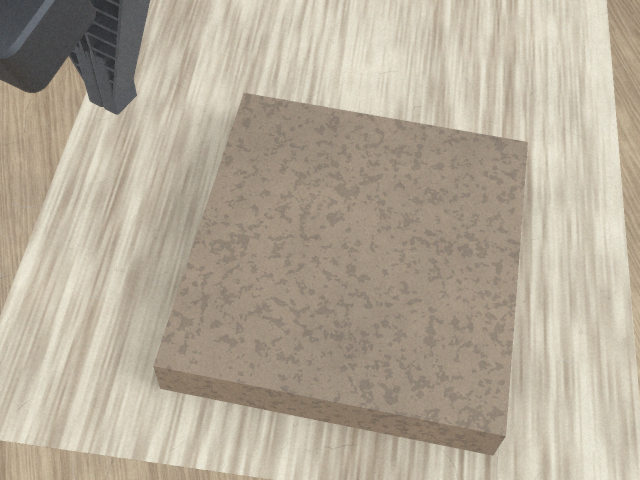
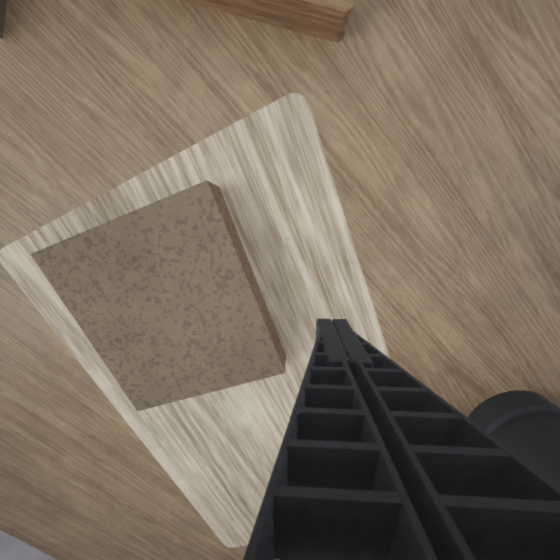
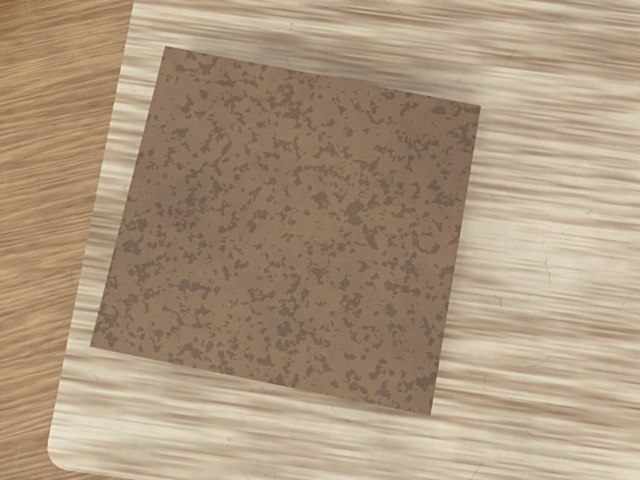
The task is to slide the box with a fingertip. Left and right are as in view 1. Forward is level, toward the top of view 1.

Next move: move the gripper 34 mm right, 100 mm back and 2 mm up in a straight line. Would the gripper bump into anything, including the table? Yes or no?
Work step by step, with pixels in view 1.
Path of the gripper's tip: [113, 98] to [161, 275]
Height above the table: 71 mm to 73 mm
Nothing is in the way.
Answer: No
